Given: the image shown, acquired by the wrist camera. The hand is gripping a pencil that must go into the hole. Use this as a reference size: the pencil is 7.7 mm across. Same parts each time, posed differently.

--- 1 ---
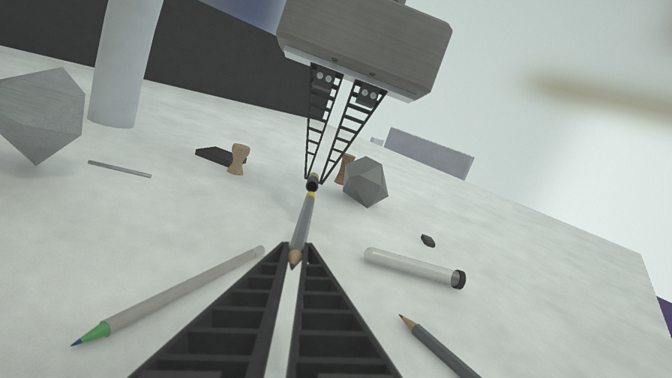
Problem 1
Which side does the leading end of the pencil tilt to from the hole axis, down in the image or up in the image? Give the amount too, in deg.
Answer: up, 2°

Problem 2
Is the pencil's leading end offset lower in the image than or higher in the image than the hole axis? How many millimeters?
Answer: lower, 4.1 mm

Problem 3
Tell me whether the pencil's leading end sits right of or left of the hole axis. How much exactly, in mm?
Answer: left, 0.3 mm

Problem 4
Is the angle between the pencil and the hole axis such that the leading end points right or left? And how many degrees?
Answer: right, 1°
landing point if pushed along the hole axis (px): (311, 191)

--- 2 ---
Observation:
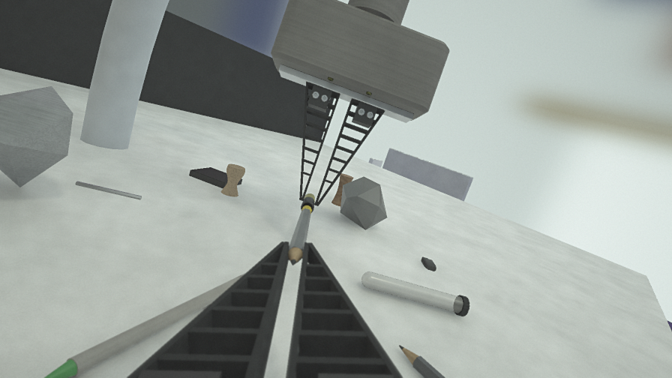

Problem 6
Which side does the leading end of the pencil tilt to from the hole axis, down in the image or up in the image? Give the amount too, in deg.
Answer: 0°

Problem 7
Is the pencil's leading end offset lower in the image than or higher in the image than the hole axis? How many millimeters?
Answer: lower, 0.1 mm

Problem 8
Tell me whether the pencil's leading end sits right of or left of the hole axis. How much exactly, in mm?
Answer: 0.0 mm

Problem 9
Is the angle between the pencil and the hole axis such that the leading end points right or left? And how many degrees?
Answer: 0°
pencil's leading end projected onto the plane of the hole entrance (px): (307, 208)

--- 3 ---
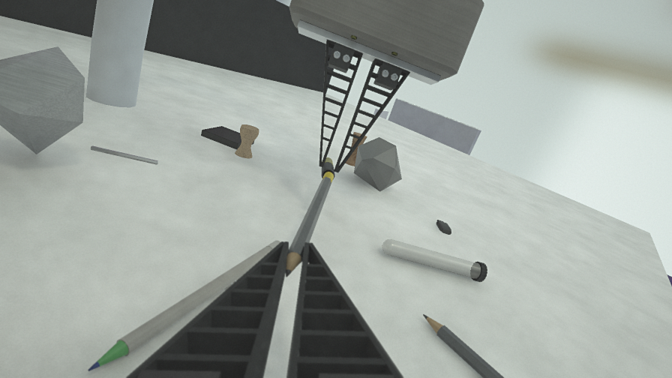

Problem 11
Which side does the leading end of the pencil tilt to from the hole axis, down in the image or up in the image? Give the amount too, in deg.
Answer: up, 5°

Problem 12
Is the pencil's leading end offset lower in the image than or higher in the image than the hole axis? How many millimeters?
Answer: higher, 1.8 mm

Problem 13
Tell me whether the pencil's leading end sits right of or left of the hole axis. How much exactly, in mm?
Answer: right, 0.5 mm

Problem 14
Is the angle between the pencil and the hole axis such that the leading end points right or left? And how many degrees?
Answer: right, 8°
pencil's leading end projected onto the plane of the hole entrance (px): (328, 173)

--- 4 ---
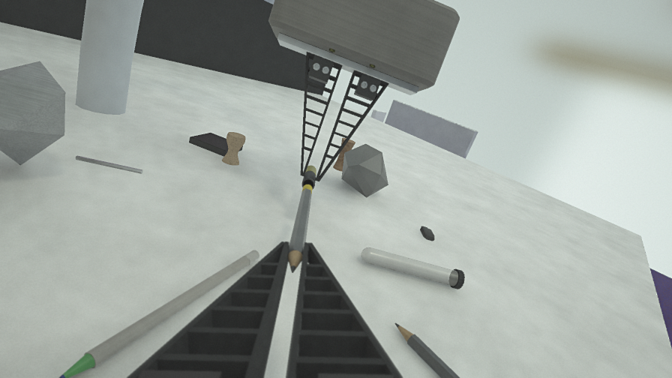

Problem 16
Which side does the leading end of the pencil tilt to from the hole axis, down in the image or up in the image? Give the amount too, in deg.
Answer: 0°

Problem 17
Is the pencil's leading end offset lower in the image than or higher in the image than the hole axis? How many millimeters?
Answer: 0.0 mm

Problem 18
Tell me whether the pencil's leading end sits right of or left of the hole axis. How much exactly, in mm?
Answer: 0.0 mm

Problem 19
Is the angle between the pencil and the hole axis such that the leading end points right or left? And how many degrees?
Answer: 0°
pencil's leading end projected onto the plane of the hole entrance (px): (308, 184)

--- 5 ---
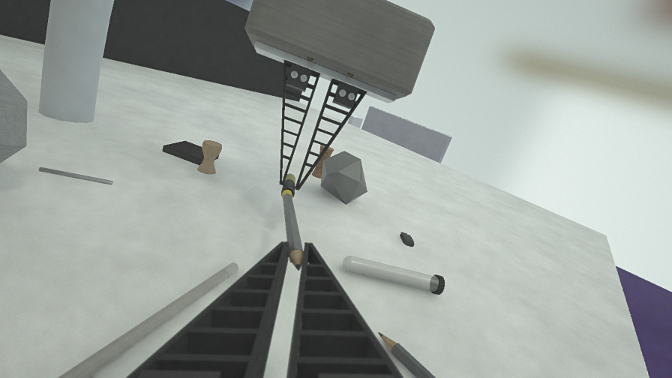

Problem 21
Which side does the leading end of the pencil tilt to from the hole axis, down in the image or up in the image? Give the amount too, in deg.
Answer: down, 1°

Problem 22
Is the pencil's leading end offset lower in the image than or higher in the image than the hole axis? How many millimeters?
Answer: higher, 2.3 mm

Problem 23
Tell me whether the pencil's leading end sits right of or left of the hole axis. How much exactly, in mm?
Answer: left, 0.3 mm

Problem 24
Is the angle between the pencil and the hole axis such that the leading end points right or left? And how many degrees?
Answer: left, 4°
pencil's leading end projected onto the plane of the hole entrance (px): (287, 191)

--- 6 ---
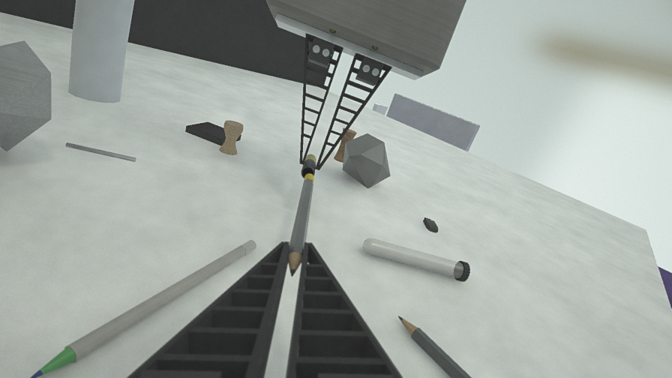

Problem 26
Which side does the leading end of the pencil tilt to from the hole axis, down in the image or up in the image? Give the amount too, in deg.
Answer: up, 4°

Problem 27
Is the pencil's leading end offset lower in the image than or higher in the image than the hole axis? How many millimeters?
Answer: lower, 2.7 mm

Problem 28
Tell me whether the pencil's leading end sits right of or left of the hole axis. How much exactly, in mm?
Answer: right, 1.5 mm

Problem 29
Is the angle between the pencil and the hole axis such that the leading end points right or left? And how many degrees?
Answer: right, 1°
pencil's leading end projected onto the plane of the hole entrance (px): (309, 176)

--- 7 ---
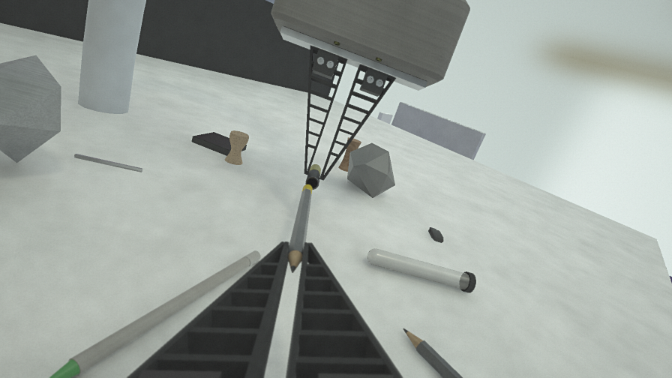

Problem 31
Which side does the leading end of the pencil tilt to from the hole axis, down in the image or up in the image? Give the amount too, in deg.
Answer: up, 1°

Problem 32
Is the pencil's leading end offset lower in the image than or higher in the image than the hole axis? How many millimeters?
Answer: lower, 3.6 mm

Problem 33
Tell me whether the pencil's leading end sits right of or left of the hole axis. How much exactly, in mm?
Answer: left, 3.6 mm

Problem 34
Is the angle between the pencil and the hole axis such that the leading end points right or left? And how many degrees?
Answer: left, 1°
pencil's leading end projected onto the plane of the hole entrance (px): (307, 187)

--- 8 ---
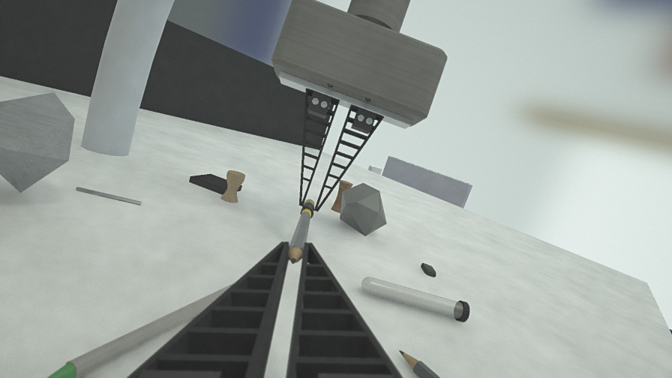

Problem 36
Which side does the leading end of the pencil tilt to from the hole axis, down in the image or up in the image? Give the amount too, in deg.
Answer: 0°

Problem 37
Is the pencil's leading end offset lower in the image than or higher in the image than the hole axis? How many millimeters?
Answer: higher, 1.4 mm

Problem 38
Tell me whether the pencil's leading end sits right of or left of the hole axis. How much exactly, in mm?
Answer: 0.0 mm

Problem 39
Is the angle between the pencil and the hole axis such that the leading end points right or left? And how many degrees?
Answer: 0°
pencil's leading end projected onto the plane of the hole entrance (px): (307, 211)
